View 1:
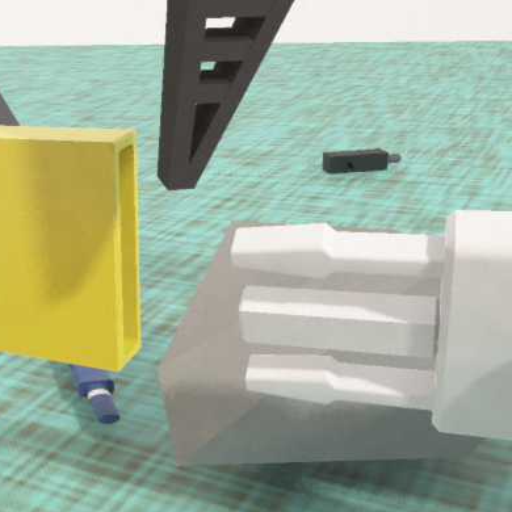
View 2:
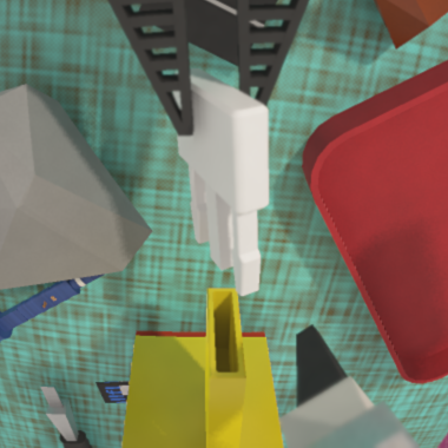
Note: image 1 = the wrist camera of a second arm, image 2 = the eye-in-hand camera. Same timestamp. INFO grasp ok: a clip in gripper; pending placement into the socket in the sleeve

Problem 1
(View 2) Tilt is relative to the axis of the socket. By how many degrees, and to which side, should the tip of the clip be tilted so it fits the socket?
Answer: 5° to the left
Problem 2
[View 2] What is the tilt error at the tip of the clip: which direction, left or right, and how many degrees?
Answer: Right, 5°
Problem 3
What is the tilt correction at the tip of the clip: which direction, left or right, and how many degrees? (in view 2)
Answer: Left, 5°
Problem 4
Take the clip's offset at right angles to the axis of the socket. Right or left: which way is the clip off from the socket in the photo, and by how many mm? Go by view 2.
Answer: Left, 1 mm
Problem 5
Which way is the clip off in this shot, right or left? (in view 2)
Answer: It's off to the left.
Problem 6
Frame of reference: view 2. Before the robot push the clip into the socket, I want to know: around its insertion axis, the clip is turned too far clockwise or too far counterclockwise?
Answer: Too far counterclockwise
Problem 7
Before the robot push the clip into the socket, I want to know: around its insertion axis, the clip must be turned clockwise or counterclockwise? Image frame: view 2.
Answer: Clockwise
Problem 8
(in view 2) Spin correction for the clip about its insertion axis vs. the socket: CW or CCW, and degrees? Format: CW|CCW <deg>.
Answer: CW 24
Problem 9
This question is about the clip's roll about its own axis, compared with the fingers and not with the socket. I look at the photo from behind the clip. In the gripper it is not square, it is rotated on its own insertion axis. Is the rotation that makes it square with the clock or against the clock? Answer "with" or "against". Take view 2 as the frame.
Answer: with
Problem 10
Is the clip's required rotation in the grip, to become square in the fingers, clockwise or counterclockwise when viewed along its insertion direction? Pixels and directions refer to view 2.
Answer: Clockwise
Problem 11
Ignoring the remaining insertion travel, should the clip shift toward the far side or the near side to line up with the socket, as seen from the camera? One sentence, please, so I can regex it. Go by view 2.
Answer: It should shift toward the near side.
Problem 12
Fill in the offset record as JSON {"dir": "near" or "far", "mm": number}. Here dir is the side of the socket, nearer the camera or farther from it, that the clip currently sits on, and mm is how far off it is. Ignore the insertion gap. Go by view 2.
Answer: {"dir": "far", "mm": 8}
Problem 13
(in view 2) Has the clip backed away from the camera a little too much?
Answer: Yes
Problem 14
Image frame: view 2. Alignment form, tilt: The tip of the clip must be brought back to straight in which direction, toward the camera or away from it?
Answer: The tip must be brought back 2° toward the camera.
